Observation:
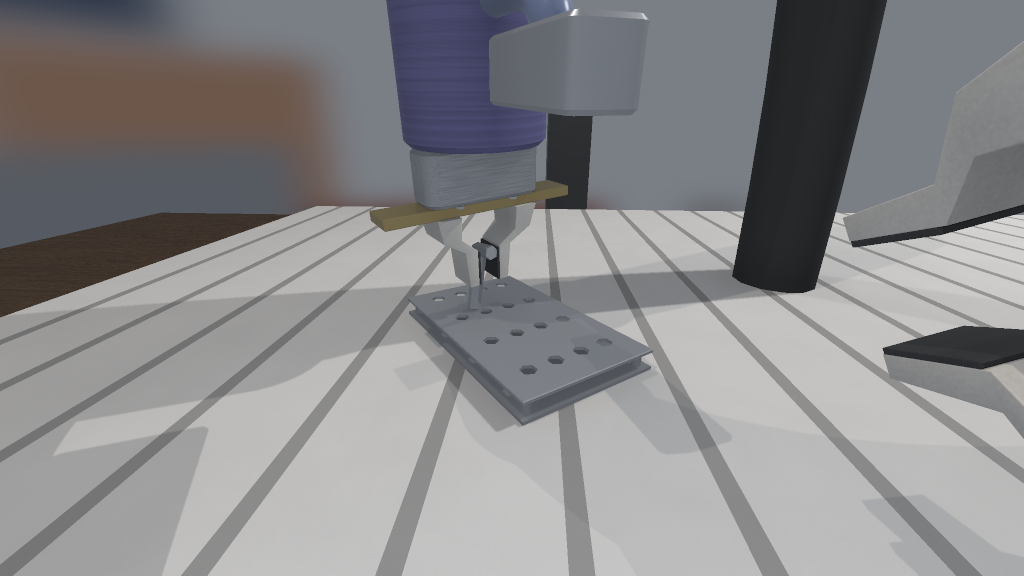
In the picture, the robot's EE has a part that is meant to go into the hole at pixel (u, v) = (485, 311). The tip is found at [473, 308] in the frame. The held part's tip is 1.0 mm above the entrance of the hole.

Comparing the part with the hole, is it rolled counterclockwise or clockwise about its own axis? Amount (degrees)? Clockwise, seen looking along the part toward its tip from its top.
Can't tell exactly from this view: probably between 12.0° clockwise and 23.0° counterclockwise. I'd look again from closer, or from another side.
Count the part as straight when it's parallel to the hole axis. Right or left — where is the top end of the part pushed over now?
It is pushed over to the right.
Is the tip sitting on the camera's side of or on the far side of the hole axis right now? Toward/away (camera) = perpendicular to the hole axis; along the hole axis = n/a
Far side
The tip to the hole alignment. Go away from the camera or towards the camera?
Towards
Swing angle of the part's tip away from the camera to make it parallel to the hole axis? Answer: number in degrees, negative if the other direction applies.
+10.2
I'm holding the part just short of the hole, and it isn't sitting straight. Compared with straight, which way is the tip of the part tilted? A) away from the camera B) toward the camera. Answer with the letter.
B
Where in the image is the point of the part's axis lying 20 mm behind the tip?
[477, 277]
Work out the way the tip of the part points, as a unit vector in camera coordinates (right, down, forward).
[-0.13, 0.98, 0.18]
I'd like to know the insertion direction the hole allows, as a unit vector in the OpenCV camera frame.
[0.00, 0.93, 0.36]
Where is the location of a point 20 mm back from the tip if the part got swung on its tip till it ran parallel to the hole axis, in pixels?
[472, 278]
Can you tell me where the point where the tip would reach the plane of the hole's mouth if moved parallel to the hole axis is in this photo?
[473, 309]
